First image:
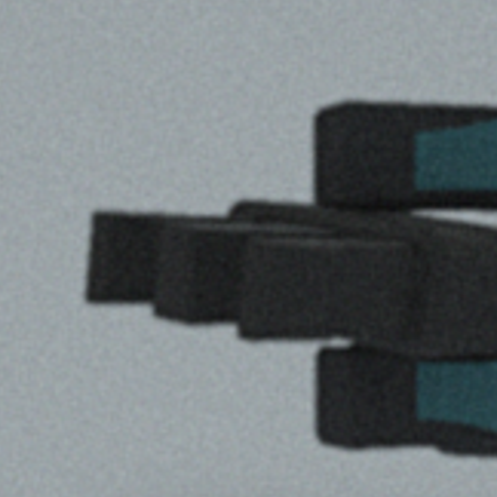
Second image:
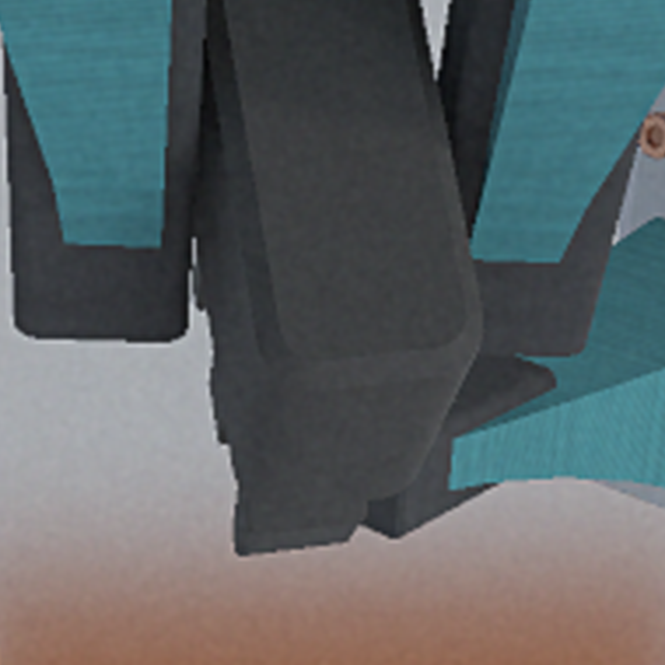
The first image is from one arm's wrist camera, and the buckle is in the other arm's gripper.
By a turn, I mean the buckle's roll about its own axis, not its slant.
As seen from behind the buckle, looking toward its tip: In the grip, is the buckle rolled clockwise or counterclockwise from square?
counterclockwise
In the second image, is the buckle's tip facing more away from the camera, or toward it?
away
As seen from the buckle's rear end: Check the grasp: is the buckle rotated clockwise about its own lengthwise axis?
no
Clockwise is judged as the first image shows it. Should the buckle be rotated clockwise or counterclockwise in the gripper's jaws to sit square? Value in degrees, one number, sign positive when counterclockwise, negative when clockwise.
9
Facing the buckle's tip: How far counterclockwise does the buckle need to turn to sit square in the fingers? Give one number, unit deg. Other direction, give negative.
9
